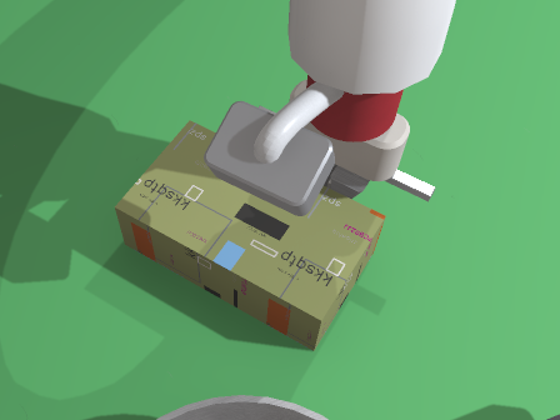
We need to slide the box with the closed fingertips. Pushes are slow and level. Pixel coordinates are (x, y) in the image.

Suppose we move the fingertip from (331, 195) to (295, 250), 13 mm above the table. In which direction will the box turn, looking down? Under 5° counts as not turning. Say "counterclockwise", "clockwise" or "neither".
clockwise
